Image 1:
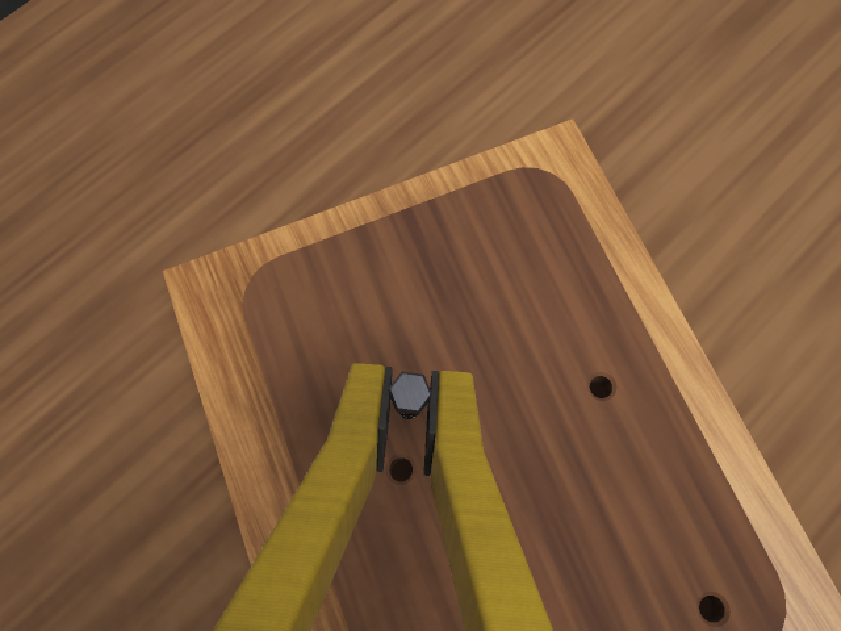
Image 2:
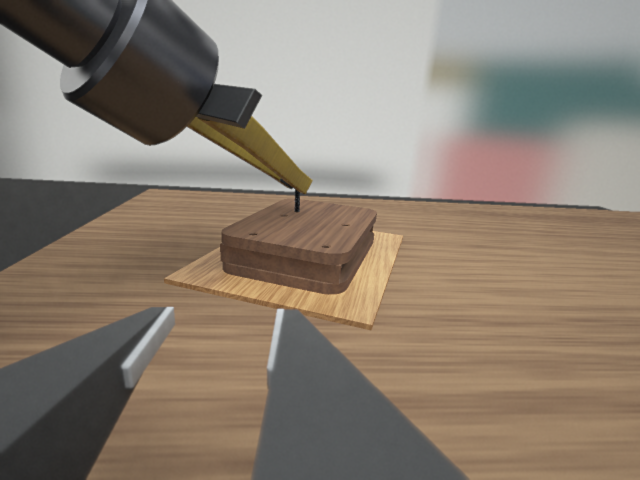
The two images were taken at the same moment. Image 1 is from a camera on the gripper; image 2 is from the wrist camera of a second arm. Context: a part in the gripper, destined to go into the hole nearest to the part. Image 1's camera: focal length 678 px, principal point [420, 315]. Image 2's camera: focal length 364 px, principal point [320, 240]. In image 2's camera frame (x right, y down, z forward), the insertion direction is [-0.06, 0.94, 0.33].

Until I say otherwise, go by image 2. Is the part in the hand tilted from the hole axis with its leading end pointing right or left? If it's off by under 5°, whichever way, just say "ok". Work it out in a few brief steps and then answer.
Leading end at [297, 211]
10 mm back along its center line: [297, 200]
If it were straight, that would be at [297, 200]
The difference has a component of 0.2 px left
At about 1.16 px/mm, that's 0.2 / 1.16 = 0.2 mm
Its back end leans asin(0.2 / 10) = 1° that way, so its leading end points right
Final answer: ok

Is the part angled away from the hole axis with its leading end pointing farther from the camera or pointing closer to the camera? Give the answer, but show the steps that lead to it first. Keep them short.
If it were straight, the part would be seen about 75° from end-on
It's seen about 69° from end-on
Its back end leans 75 - 69 = 6° closer to the camera, so its leading end points farther from the camera
Final answer: farther

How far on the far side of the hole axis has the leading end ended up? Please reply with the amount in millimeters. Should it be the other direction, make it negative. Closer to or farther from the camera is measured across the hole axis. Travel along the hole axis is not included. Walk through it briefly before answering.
Leading end at [297, 211], hole at [283, 215]
Gap along the axis ≈ 1.6 mm
Pushed straight in, it lands at [296, 213]
Its miss has a component of 2.8 px farther from the camera
Scale that way ≈ 0.31 px/mm
Offset = 2.8 / 0.31 = 9.0 mm
Final answer: 9.0
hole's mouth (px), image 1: [400, 469]
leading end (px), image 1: [408, 409]
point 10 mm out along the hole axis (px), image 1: [398, 464]
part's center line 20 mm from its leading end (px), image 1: [409, 400]
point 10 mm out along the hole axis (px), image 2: [284, 203]
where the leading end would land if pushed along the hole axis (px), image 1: [409, 410]

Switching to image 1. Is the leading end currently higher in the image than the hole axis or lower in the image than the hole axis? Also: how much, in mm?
14.3 mm higher

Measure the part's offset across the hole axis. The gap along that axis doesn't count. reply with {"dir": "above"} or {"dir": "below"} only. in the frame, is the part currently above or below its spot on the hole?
{"dir": "above"}

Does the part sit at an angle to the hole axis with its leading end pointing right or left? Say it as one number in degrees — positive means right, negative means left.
-3
